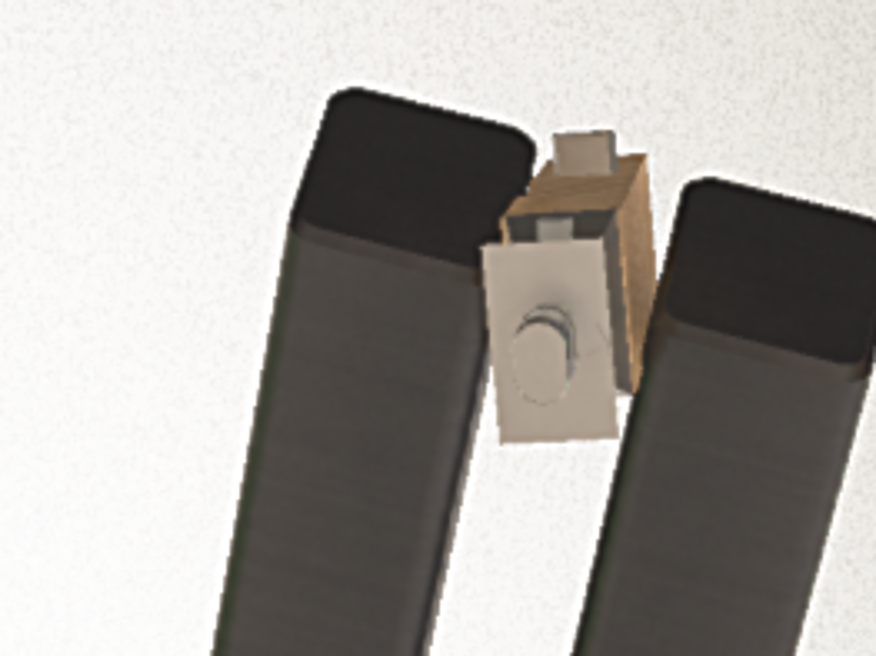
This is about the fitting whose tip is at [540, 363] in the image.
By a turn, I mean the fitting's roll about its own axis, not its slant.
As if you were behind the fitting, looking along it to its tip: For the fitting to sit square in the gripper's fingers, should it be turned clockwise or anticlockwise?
Anticlockwise
